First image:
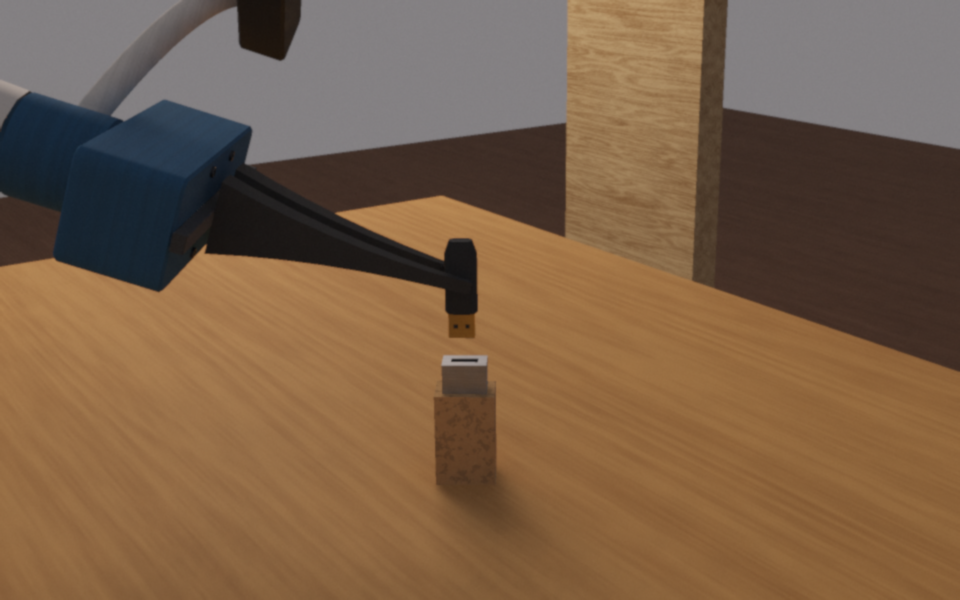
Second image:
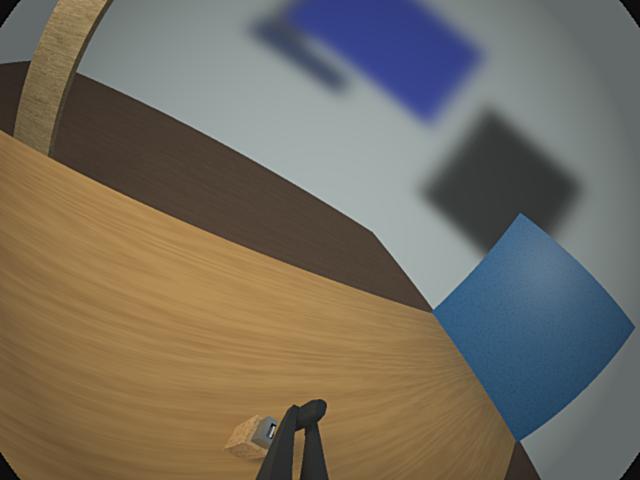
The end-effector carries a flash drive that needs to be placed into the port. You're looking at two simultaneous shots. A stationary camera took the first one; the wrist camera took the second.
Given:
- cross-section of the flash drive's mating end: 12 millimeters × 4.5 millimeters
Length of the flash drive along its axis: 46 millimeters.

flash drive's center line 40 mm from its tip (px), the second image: (315, 410)
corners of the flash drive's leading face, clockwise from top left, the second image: (278, 419), (284, 423), (278, 436), (273, 433)
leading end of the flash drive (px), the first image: (462, 336)
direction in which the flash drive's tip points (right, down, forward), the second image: [-0.60, 0.73, 0.32]
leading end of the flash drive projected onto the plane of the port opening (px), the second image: (270, 431)

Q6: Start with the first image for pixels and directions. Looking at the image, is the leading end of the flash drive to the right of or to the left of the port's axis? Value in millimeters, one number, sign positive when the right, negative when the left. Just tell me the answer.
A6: -1.0

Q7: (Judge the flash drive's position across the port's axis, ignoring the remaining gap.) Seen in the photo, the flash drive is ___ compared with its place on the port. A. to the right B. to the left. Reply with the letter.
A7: B
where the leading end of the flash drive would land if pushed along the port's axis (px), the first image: (462, 359)

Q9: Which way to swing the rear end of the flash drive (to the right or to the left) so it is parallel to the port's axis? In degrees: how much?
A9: 0°
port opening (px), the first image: (464, 360)
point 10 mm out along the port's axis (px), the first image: (464, 339)

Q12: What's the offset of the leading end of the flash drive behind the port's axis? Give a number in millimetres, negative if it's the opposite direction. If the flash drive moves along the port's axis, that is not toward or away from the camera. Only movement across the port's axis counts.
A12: 0.6
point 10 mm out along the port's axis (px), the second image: (279, 427)

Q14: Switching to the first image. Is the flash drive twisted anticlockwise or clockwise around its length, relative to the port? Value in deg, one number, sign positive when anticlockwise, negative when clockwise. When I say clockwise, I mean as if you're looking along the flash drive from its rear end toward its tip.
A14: 0

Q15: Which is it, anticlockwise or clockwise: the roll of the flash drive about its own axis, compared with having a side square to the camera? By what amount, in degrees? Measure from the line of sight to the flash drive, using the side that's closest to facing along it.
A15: clockwise, 4°
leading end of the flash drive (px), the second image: (278, 428)
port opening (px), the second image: (271, 431)
